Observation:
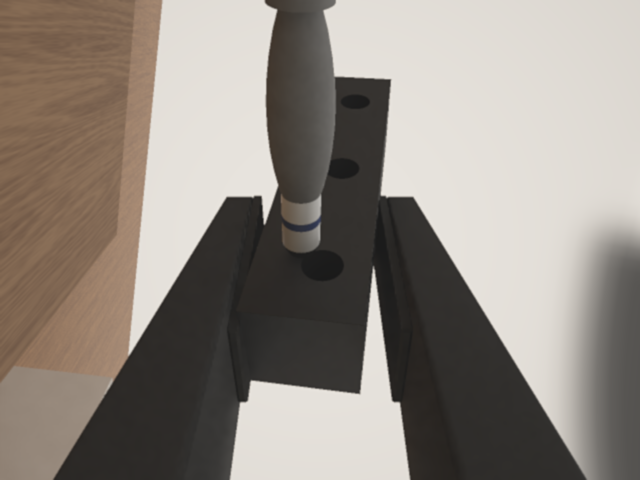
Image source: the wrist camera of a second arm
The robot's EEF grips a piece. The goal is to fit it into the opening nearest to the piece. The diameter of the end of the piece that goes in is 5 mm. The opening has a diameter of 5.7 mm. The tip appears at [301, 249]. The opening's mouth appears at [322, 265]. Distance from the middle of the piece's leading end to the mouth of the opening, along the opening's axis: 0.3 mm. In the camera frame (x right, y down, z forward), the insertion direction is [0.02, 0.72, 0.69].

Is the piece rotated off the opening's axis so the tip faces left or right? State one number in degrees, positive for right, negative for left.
-3

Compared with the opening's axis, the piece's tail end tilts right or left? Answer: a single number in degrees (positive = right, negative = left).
3

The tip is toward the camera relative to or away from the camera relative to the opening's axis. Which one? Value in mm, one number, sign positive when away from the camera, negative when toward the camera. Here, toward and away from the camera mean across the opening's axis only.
3

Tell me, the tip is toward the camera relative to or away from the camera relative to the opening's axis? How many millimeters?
away, 3 mm

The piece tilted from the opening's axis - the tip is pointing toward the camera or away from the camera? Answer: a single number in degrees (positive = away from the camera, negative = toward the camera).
-2

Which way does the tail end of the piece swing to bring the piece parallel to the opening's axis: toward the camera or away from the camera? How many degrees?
toward, 2 degrees

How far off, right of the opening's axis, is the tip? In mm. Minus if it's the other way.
-3

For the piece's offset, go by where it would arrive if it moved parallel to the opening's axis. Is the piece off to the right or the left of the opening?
It's off to the left.

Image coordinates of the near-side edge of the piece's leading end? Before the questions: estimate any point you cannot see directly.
[301, 258]

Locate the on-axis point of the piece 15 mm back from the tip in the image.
[300, 154]

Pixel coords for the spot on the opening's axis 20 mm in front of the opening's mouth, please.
[319, 135]

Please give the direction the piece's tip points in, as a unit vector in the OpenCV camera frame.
[-0.02, 0.75, 0.66]

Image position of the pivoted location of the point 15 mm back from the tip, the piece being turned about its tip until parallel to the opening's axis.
[295, 157]

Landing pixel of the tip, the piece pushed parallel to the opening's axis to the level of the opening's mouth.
[301, 250]
